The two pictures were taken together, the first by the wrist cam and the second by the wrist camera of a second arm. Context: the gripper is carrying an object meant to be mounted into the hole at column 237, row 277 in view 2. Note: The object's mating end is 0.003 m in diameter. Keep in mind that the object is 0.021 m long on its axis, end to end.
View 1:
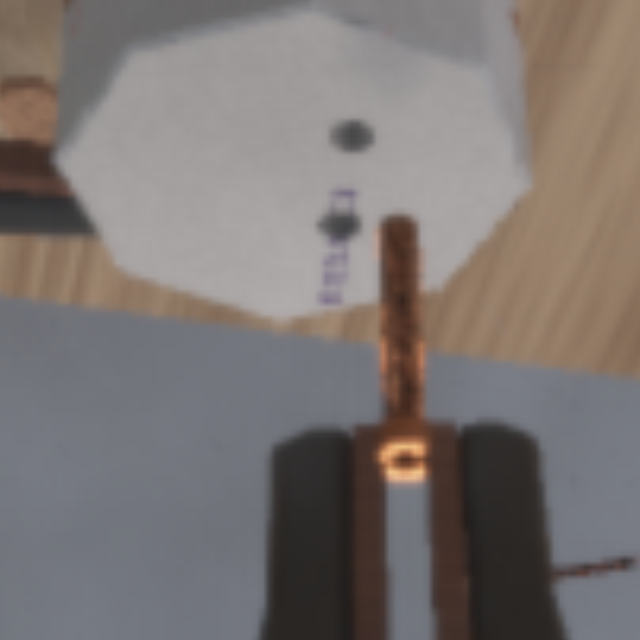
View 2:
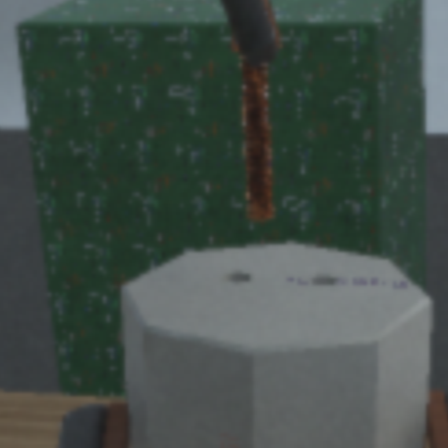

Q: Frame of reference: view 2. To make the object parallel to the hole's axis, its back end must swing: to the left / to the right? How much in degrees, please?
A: Right, 2 deg
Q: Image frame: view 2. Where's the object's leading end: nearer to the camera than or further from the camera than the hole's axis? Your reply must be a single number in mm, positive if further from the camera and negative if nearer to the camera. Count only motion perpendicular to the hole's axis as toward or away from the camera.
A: 3
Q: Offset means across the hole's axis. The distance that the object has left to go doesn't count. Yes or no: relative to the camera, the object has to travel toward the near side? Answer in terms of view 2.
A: Yes
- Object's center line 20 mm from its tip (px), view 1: [404, 450]
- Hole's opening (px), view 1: [352, 136]
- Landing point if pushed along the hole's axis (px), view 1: [396, 160]
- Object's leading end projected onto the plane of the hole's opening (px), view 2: [261, 268]
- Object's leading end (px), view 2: [260, 216]
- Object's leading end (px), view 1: [398, 226]
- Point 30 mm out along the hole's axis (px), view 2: [232, 5]
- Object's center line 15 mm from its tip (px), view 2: [254, 83]
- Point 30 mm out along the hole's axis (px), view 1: [360, 481]
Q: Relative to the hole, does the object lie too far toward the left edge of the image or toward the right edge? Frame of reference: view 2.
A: It lies too far toward the right edge.
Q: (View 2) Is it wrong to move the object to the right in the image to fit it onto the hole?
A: Yes
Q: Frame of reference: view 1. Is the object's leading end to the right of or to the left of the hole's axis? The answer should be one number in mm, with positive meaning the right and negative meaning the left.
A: 3
